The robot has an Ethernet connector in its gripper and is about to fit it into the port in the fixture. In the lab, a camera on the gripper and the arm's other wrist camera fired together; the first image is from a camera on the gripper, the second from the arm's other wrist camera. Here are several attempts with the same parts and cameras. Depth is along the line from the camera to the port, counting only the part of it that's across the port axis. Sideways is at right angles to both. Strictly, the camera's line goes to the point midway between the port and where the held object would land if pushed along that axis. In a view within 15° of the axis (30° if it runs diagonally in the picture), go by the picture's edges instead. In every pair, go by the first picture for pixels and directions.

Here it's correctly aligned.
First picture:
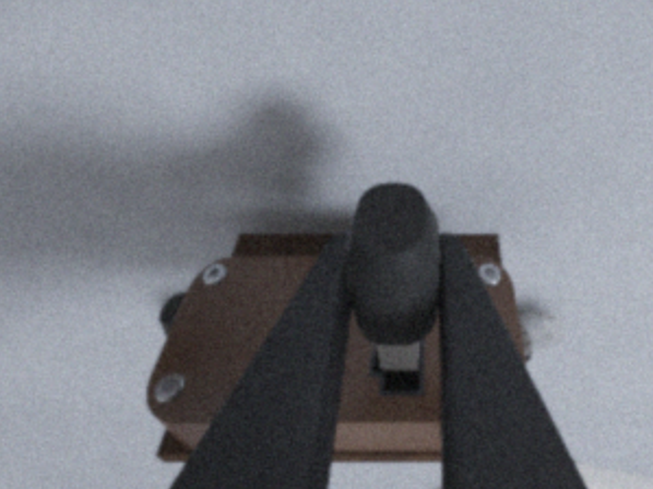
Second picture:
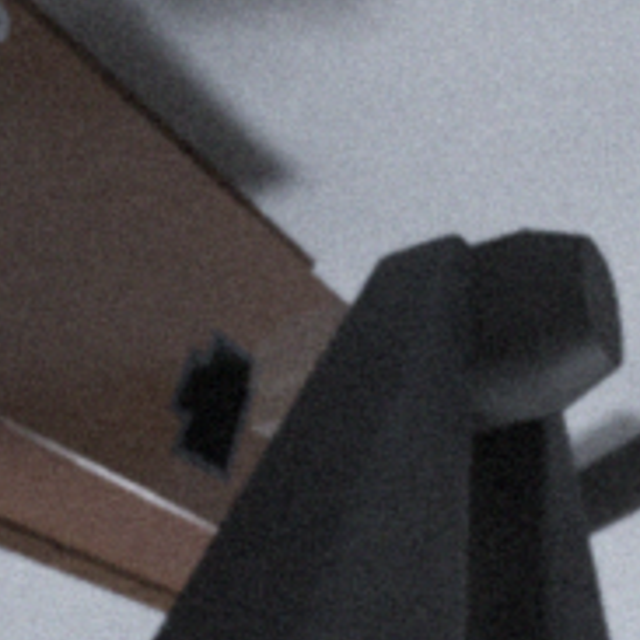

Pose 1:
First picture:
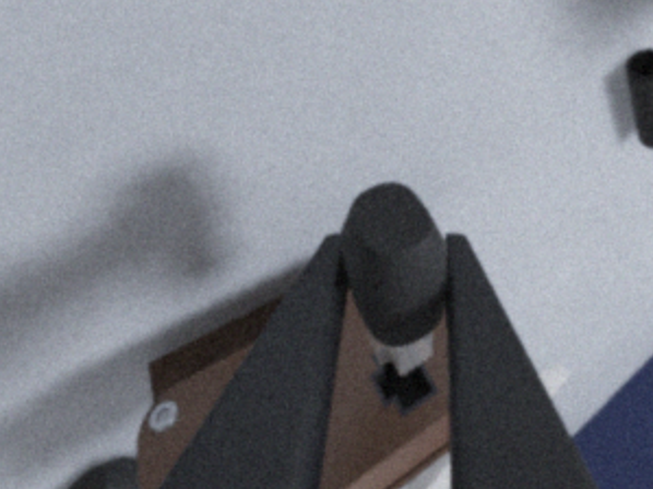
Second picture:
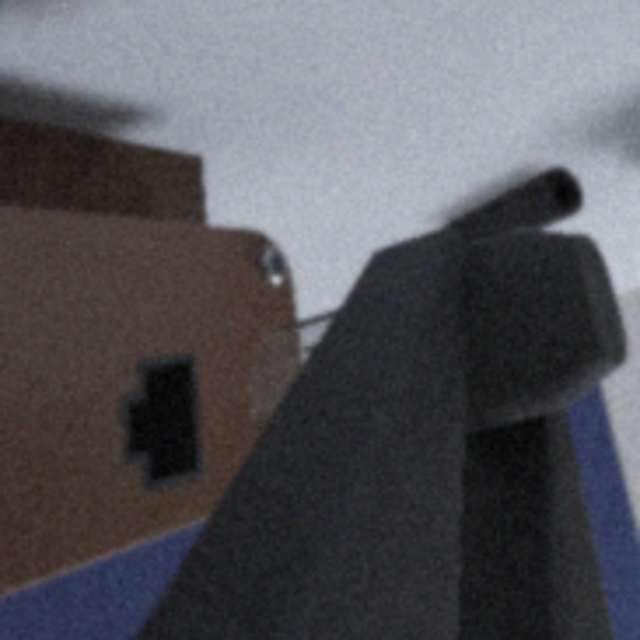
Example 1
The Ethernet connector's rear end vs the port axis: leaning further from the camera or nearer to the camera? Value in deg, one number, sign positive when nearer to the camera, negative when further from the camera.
0
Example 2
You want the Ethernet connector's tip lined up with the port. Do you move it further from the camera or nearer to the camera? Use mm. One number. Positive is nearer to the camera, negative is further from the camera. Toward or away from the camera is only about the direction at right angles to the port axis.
0
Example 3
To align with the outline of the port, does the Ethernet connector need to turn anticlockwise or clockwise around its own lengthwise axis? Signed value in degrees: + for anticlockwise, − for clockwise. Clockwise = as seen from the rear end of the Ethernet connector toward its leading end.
0
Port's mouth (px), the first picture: (404, 373)

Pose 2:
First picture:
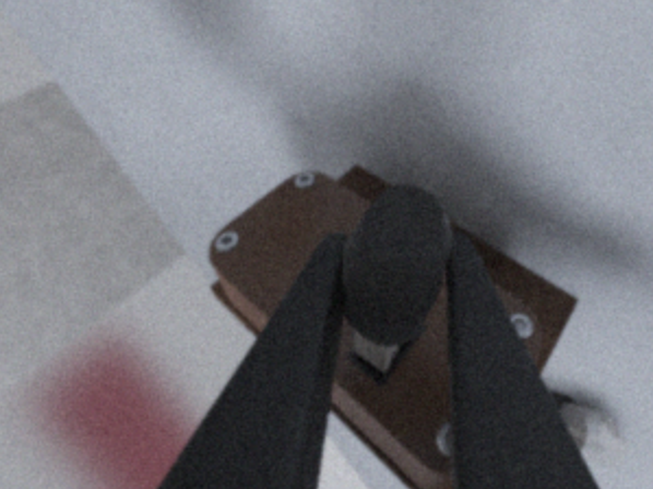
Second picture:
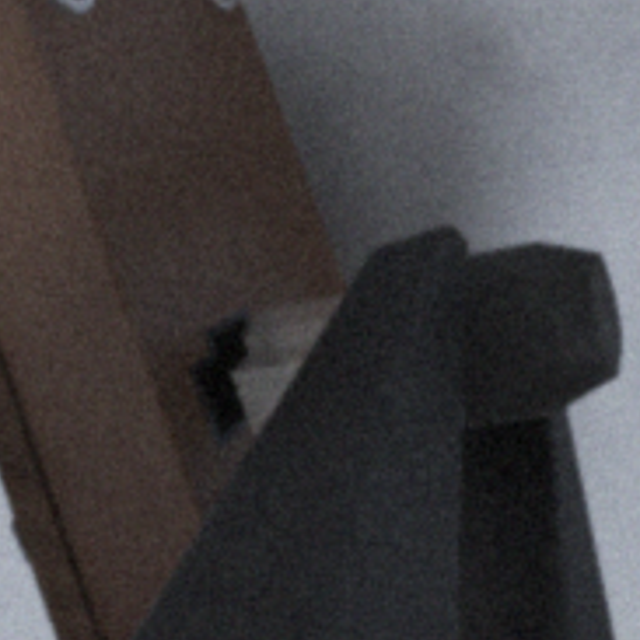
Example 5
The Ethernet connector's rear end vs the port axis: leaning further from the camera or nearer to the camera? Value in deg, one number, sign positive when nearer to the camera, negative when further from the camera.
3
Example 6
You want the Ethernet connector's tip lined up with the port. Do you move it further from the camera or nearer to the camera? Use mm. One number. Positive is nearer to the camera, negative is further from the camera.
0
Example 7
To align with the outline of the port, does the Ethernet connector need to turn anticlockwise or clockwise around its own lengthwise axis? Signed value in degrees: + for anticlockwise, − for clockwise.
-7
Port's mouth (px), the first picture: (388, 342)

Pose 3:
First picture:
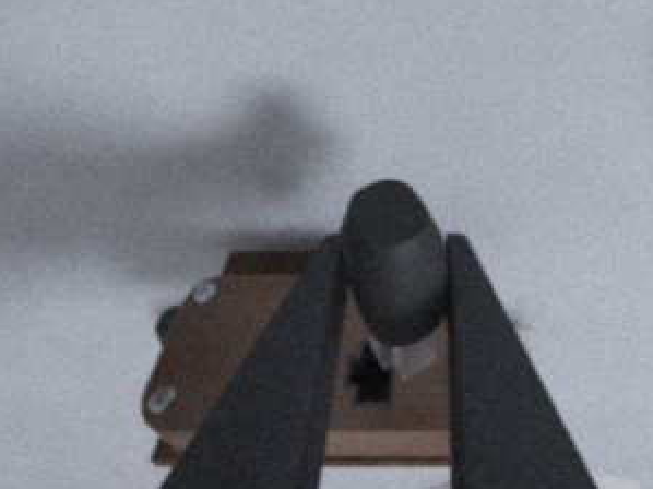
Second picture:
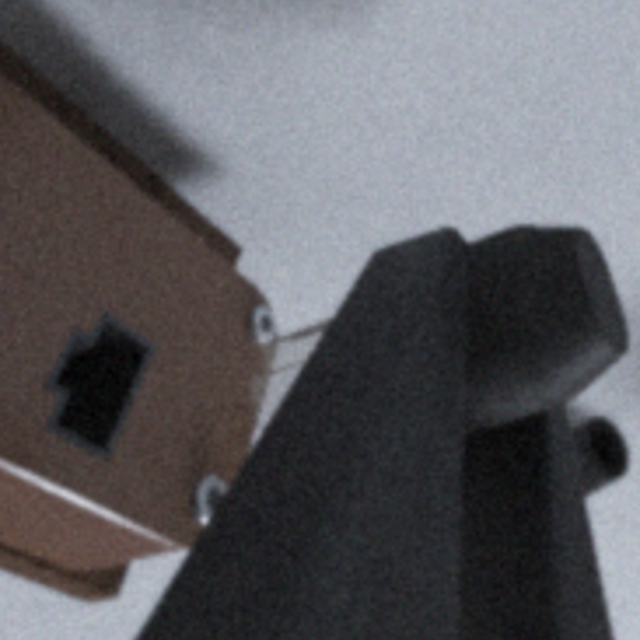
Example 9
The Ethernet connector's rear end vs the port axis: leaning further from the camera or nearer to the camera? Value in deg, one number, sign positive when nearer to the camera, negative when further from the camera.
-3
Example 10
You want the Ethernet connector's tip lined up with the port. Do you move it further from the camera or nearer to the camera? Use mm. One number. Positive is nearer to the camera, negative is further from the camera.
-4
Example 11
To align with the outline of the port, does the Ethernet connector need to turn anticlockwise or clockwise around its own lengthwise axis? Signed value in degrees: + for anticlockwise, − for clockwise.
-32
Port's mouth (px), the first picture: (375, 371)

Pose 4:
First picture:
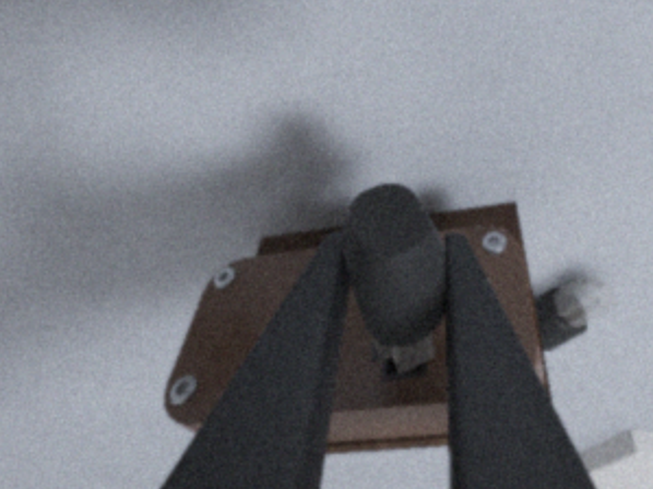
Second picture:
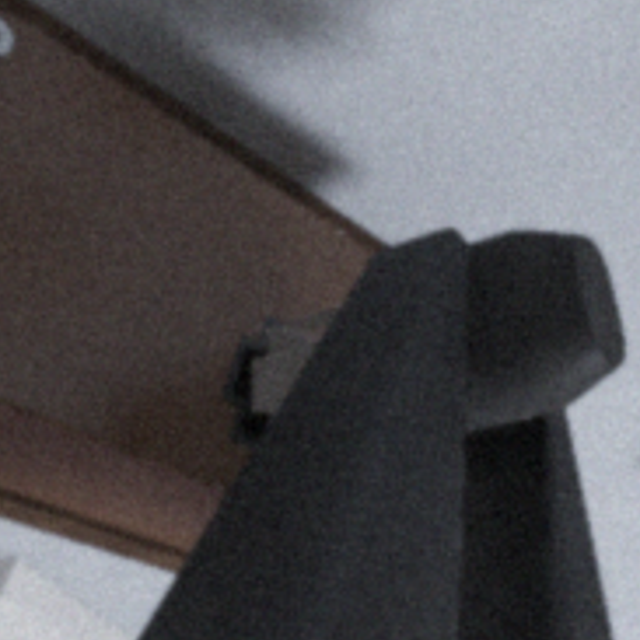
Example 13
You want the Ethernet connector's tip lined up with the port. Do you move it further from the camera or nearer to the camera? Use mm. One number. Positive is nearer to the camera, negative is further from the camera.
0
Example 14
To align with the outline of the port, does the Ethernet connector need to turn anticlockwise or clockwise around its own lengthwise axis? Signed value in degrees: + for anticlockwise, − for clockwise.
-26
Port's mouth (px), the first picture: (405, 338)
